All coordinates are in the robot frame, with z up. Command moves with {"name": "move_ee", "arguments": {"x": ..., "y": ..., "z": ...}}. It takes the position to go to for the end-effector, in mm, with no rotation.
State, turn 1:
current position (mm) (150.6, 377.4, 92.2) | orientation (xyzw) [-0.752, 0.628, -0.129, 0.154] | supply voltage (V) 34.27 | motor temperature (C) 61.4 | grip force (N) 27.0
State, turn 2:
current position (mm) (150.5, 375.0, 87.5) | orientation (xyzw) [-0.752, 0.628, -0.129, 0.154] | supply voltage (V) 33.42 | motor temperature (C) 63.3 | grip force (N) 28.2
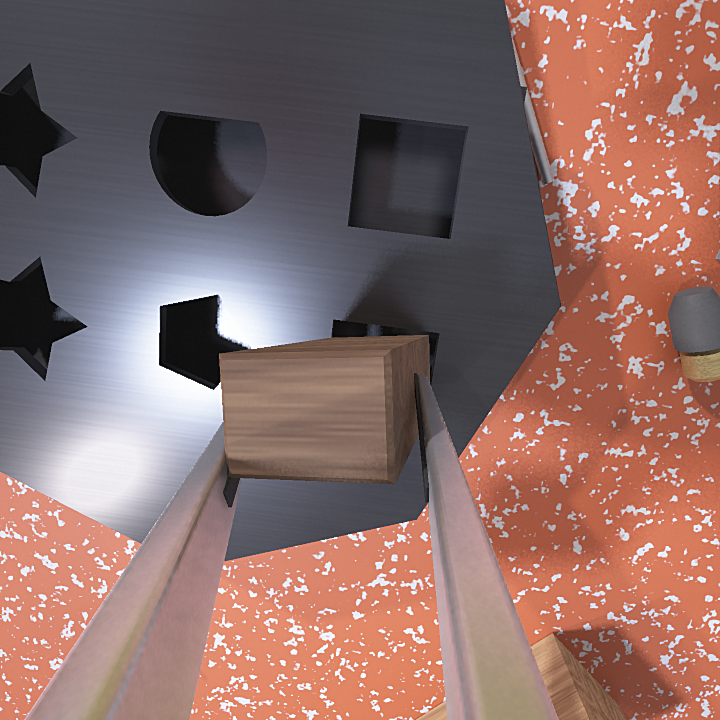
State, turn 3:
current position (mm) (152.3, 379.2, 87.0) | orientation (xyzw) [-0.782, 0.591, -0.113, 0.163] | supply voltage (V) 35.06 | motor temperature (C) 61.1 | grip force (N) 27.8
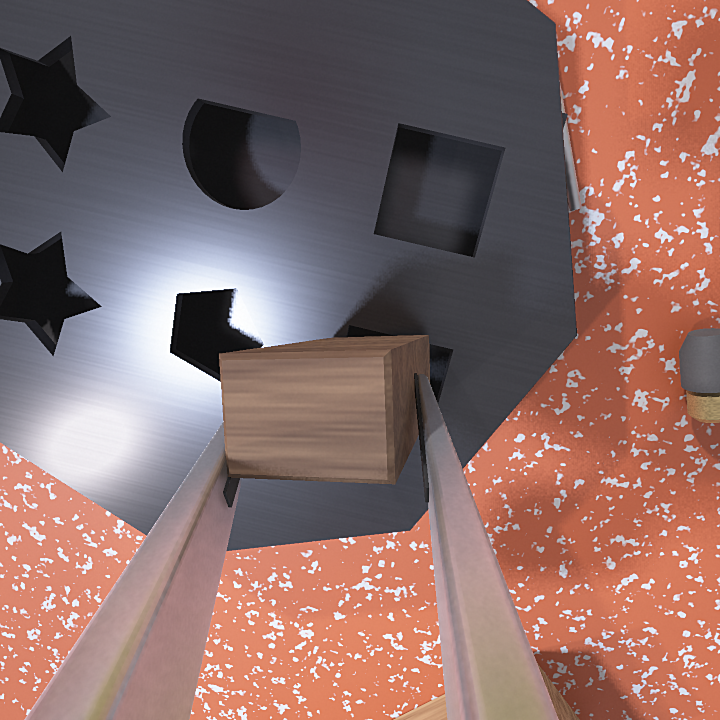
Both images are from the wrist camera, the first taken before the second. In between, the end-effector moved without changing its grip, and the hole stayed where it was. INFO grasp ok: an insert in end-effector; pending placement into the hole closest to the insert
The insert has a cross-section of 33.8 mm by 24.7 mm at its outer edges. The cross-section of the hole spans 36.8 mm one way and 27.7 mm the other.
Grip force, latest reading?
27.8 N
